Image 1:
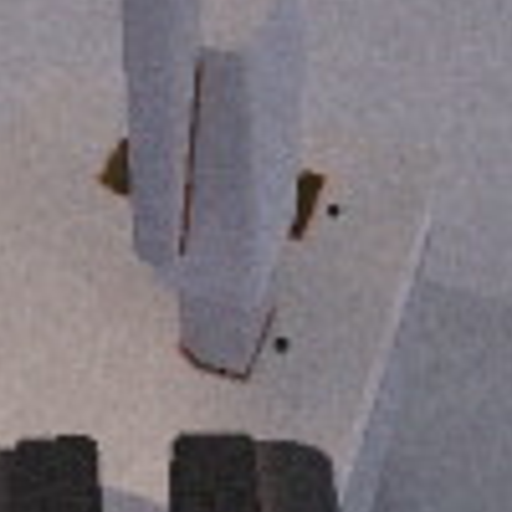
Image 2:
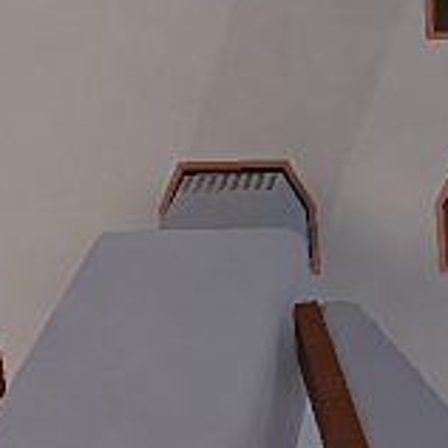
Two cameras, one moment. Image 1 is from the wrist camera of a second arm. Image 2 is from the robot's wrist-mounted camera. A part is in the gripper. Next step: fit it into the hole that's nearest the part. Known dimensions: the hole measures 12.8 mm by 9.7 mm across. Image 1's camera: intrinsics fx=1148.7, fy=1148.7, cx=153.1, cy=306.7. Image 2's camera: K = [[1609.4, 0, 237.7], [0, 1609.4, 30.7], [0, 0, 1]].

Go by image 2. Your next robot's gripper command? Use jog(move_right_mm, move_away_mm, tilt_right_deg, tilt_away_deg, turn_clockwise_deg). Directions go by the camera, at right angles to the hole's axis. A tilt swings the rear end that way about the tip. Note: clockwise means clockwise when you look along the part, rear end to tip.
jog(-0.1, -0.2, 0, 0, 0)
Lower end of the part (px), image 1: (225, 330)
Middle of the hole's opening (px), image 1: (224, 330)
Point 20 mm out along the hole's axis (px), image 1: (222, 226)
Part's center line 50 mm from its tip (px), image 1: (221, 14)
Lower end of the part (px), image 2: (238, 221)
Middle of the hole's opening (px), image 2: (237, 218)
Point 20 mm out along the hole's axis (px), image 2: (197, 321)
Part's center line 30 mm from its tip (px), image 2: (171, 389)
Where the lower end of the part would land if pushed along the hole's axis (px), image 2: (238, 220)
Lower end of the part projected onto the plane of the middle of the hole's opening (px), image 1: (225, 330)
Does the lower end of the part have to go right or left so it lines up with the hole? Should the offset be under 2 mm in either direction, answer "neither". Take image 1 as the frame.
neither
